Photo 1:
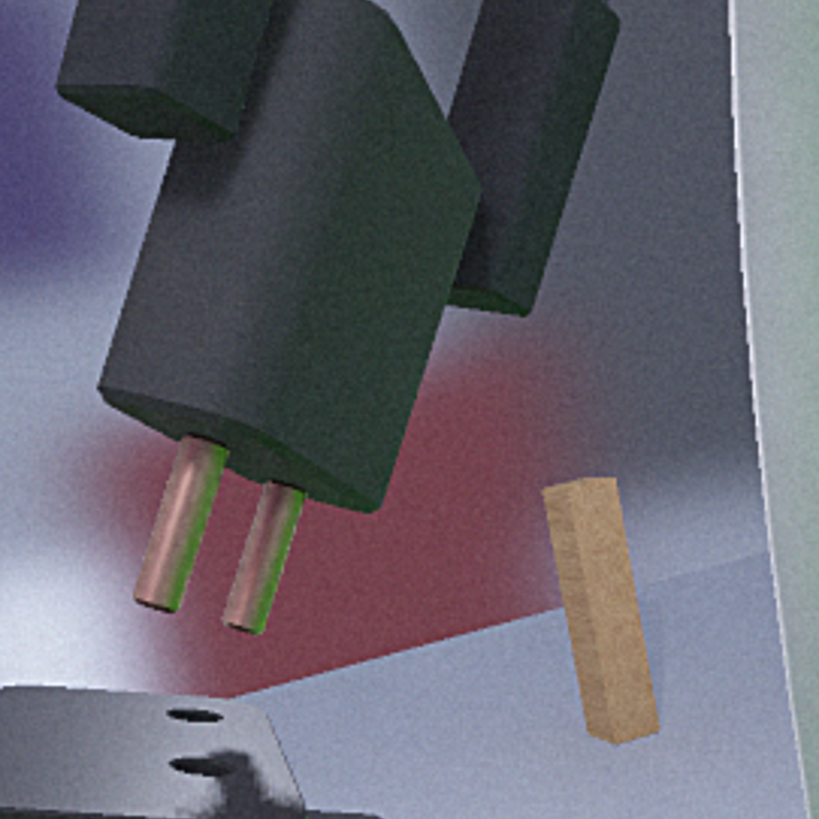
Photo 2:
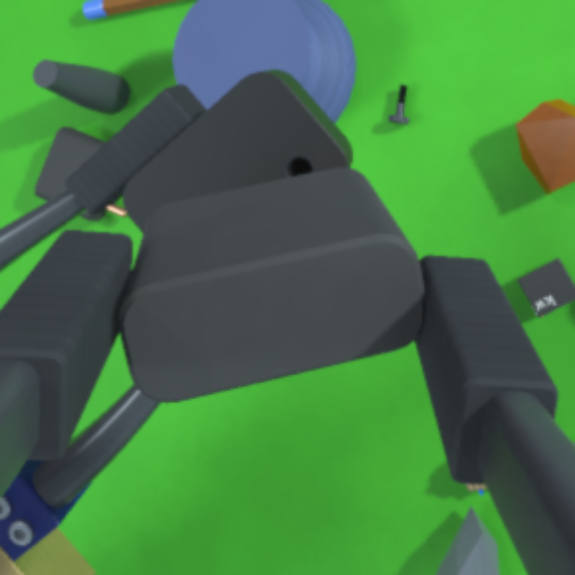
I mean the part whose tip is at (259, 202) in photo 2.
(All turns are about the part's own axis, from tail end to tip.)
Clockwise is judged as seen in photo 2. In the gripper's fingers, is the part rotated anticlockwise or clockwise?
Anticlockwise
